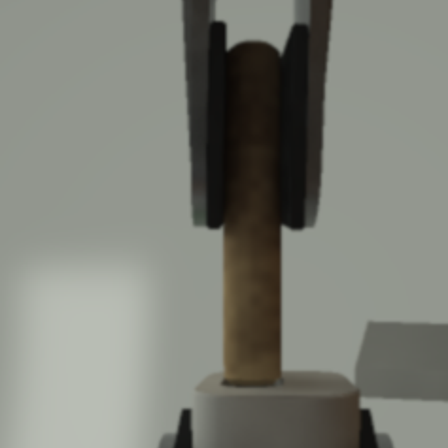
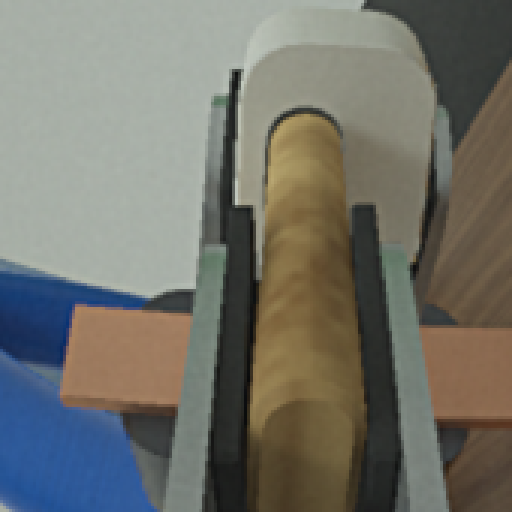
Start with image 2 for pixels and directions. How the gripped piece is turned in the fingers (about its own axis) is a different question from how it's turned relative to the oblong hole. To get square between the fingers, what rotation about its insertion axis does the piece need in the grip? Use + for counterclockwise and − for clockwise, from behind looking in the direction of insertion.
4°
